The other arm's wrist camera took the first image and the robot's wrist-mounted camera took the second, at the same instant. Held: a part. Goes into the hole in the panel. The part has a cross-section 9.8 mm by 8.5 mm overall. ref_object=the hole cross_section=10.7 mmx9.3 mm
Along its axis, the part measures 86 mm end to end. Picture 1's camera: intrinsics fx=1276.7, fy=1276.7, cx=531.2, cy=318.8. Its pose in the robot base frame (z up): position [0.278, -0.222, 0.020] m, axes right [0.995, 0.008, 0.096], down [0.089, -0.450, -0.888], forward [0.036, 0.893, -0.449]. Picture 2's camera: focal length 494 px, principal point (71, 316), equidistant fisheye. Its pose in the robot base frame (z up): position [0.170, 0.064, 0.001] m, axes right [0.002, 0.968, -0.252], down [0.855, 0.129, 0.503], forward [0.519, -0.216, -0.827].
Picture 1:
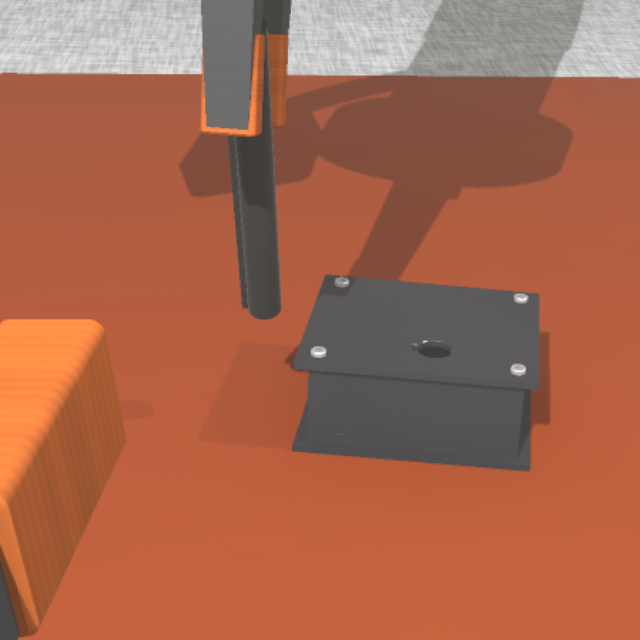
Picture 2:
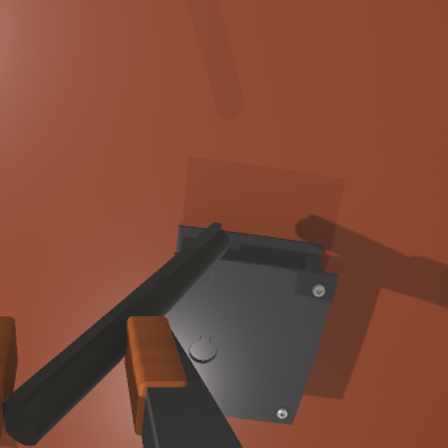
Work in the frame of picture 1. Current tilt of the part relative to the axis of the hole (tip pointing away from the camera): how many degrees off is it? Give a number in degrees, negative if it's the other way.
20.4
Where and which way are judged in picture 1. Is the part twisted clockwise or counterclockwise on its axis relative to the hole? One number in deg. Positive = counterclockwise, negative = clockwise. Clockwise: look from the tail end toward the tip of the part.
0.0
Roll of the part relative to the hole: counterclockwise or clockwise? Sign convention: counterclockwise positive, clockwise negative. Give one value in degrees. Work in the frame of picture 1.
0.0
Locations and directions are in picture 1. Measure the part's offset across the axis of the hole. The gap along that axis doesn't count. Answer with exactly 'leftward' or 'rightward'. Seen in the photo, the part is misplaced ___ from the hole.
leftward
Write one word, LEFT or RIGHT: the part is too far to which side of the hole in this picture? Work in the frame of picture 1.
LEFT
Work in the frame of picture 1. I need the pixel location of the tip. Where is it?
(264, 307)
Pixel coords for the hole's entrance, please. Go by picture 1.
(434, 349)
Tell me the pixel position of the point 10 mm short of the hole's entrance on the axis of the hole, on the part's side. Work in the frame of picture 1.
(437, 315)
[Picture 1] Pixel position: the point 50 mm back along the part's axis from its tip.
(255, 158)
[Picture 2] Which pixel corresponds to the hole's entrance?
(202, 352)
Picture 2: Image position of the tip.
(215, 240)
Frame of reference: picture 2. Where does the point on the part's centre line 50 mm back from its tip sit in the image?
(131, 320)
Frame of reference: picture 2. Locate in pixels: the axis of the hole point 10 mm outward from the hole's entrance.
(201, 369)
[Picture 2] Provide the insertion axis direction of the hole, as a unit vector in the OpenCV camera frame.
[0.25, -0.50, 0.83]
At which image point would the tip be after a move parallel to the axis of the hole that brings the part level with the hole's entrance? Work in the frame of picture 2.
(215, 230)
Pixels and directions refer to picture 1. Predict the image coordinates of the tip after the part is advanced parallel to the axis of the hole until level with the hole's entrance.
(264, 337)
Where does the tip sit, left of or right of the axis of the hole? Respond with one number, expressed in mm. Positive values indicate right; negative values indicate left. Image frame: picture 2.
3.3
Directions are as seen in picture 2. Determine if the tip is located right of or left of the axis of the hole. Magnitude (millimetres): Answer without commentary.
Right, 3.3 mm
